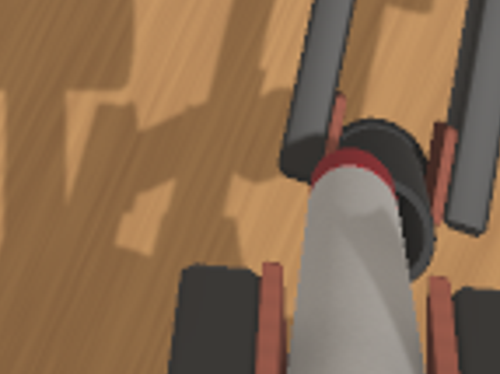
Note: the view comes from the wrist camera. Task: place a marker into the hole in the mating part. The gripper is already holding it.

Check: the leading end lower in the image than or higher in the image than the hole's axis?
Higher

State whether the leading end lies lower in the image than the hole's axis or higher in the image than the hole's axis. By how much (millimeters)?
Higher, 7.8 mm

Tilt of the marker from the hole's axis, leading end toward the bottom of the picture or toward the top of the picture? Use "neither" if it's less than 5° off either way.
neither

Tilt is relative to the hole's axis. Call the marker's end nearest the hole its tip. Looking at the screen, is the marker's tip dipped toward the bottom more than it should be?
Yes

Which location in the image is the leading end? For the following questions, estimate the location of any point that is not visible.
(352, 192)

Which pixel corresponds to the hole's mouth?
(381, 232)

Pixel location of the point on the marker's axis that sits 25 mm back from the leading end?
(353, 237)

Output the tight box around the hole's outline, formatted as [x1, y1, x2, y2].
[338, 186, 424, 277]

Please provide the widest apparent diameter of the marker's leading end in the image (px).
78 px

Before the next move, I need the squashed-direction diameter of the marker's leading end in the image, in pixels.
70 px

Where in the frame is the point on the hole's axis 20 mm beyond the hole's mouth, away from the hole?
(385, 274)

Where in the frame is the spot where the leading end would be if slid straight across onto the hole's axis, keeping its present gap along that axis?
(382, 247)

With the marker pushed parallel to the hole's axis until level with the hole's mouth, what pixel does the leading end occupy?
(352, 178)
